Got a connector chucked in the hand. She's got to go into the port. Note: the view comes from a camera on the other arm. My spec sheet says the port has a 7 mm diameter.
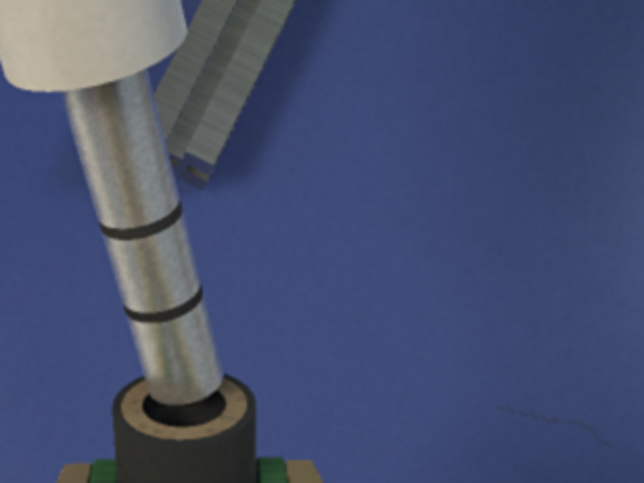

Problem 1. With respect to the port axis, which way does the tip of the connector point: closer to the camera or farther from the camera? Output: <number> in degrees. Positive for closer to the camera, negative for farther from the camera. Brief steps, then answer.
If it were straight, the connector would be seen about 58° from end-on
It's seen about 54° from end-on
Its tail end leans 58 - 54 = 4° closer to the camera, so its tip points farther from the camera
Final answer: -4
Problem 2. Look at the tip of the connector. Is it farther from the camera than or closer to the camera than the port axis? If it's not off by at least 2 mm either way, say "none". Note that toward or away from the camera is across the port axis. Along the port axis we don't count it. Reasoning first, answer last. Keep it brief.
Tip at (188,389), port at (184,404)
Gap along the axis ≈ 0.5 mm
Pushed straight in, it lands at (188,395)
Its miss has a component of 9.0 px farther from the camera
Scale that way ≈ 6.44 px/mm
Offset = 9.0 / 6.44 = 1.4 mm
Final answer: none
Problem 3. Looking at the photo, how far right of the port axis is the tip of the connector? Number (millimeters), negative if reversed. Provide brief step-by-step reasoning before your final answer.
Tip at (188,389), port at (184,404)
Gap along the axis ≈ 0.5 mm
Pushed straight in, it lands at (188,395)
Its miss has a component of 4.7 px right
Scale that way ≈ 12.11 px/mm
Offset = 4.7 / 12.11 = 0.4 mm
Final answer: 0.4
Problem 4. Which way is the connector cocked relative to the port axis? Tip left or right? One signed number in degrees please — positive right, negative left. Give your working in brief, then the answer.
Tip at (188,389)
30 mm back along its center line: (95,50)
If it were straight, that would be at (175,29)
The difference has a component of 79.7 px left
At about 14.26 px/mm, that's 79.7 / 14.26 = 5.6 mm
Its tail end leans asin(5.6 / 30) = 11° that way, so its tip points right
Final answer: 11
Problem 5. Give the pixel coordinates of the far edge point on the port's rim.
(183,382)
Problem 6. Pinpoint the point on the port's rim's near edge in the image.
(184,427)
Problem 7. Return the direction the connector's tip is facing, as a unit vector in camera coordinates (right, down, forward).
[0.21, 0.81, 0.55]
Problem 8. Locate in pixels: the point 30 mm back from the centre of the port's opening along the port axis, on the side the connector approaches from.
(170,42)
